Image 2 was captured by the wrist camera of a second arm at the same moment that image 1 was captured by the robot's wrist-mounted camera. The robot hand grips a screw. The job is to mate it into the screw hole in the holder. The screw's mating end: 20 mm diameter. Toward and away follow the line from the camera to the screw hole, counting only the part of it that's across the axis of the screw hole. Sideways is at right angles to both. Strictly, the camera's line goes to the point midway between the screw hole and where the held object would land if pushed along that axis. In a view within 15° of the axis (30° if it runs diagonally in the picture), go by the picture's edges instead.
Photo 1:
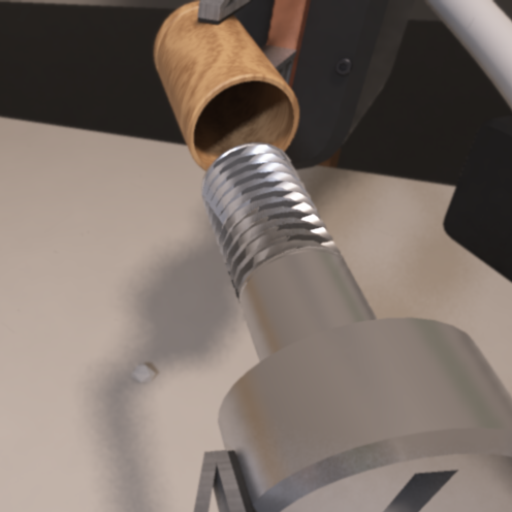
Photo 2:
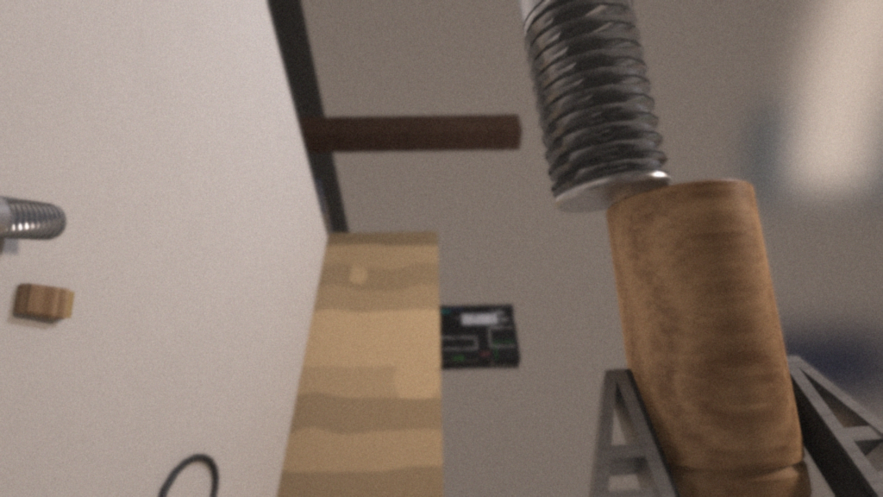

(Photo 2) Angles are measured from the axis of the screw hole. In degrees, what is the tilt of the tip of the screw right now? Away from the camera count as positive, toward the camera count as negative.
+2°

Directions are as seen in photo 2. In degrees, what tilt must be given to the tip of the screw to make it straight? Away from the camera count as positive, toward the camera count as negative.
-2°

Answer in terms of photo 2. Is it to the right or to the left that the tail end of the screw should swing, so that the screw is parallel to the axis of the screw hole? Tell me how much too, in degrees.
Right, 3 degrees

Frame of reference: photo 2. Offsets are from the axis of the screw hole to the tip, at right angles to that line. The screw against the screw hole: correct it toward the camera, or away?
away

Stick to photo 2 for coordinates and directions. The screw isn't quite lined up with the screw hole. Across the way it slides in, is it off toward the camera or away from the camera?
toward

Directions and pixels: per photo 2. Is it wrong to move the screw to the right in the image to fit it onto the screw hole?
No
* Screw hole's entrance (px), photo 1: (243, 130)
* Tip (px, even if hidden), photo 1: (244, 179)
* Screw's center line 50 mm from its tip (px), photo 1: (325, 361)
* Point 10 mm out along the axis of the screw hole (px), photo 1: (256, 154)
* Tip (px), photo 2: (611, 198)
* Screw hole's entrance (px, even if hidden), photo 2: (674, 200)
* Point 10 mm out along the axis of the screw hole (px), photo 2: (665, 146)
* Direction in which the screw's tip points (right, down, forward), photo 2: [0.13, 0.98, -0.17]
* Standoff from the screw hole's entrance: 1 mm
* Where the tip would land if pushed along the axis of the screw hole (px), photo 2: (612, 202)
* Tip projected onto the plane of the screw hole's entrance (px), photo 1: (243, 177)
